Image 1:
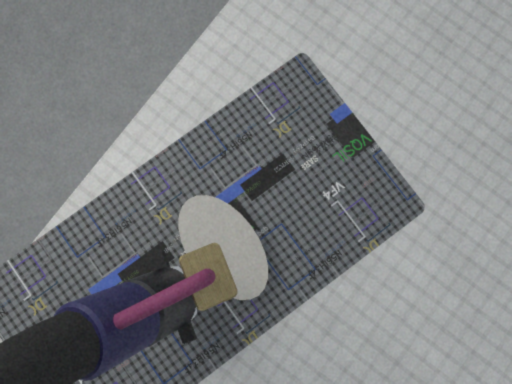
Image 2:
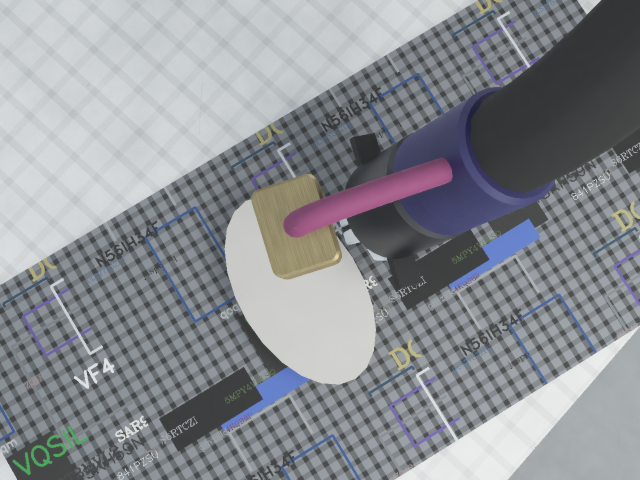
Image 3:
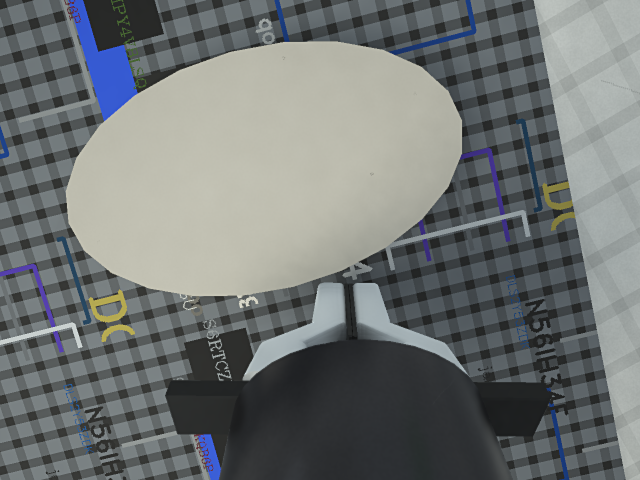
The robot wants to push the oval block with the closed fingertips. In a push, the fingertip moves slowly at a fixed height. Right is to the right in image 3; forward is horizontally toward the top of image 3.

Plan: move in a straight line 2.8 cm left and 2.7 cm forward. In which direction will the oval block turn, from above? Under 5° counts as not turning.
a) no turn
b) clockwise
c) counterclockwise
b
